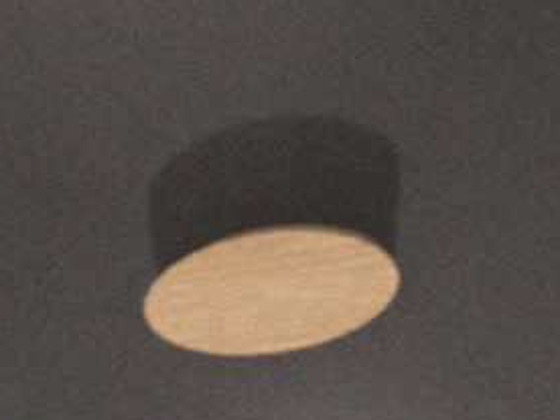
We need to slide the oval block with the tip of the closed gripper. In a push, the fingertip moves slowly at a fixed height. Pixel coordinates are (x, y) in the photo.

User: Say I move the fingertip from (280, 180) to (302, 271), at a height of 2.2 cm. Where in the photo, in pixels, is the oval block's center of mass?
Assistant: (269, 288)

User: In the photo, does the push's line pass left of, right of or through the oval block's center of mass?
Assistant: Right of it

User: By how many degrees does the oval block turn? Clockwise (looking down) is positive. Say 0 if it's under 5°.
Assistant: 19
